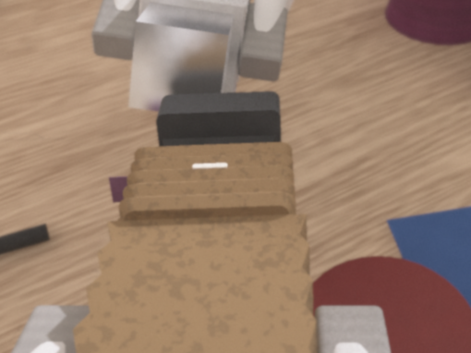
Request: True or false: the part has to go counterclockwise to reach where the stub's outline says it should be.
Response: False.

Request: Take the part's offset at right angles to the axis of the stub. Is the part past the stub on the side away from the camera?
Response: Yes

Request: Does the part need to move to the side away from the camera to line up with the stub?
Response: No

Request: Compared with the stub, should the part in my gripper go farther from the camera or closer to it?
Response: It should go closer to the camera.

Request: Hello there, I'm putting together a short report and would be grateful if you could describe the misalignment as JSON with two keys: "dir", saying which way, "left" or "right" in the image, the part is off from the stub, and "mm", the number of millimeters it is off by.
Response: {"dir": "right", "mm": 13.9}

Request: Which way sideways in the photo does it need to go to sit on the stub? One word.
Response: left

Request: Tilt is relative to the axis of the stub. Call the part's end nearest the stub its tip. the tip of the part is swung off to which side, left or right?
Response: left

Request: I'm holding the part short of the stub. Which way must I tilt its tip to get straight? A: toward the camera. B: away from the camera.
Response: B
